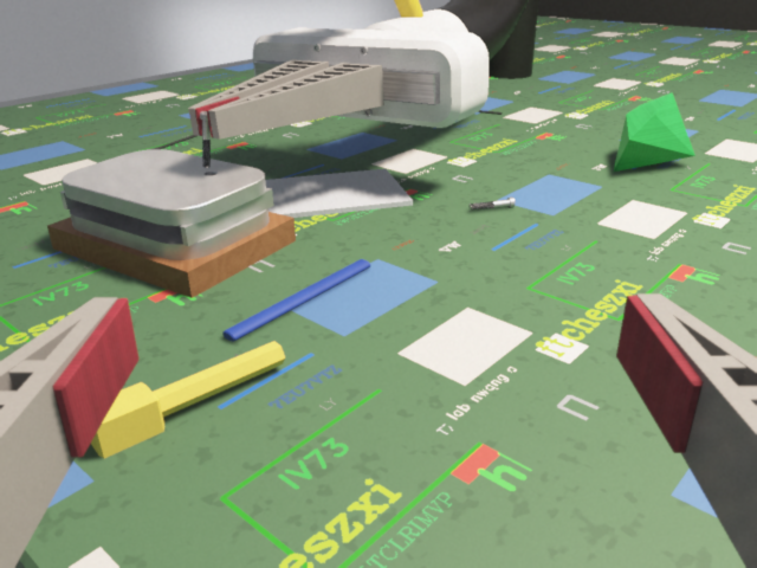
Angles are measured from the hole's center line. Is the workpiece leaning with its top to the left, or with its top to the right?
Top to the right

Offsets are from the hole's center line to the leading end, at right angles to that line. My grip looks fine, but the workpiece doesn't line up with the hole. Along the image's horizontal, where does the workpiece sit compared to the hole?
To the left of it.

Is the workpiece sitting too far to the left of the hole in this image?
Yes
